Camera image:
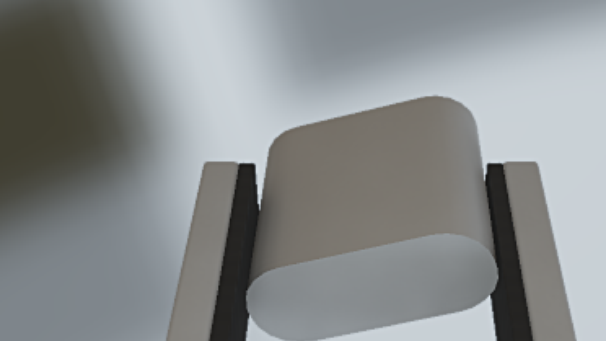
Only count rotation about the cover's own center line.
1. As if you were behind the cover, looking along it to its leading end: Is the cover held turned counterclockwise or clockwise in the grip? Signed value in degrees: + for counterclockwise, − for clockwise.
16.8
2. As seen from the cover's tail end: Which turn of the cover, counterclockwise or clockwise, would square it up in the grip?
clockwise
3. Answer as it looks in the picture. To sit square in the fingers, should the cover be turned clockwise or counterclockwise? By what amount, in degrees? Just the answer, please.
clockwise, 16.8 degrees
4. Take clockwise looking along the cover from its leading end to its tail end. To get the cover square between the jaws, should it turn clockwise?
no
